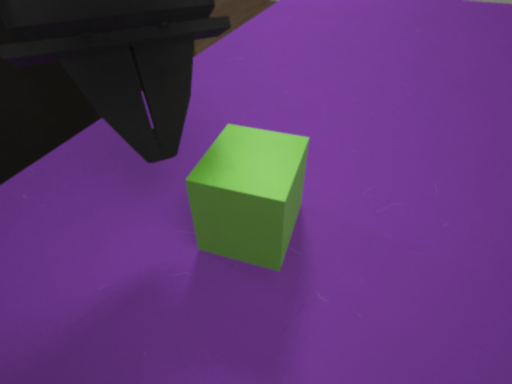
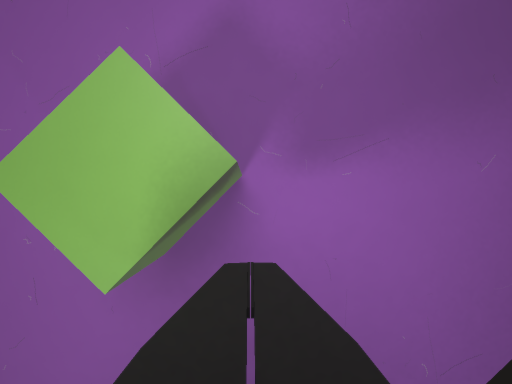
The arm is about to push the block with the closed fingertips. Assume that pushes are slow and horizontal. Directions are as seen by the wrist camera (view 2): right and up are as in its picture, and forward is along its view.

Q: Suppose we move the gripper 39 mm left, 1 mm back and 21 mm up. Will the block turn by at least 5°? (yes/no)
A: yes

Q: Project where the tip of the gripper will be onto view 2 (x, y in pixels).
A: [126, 200]

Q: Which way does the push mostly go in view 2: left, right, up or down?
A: left

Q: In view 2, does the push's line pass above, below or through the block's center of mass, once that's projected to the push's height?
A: Below it

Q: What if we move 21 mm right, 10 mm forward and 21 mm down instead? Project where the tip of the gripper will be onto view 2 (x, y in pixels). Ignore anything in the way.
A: [309, 318]
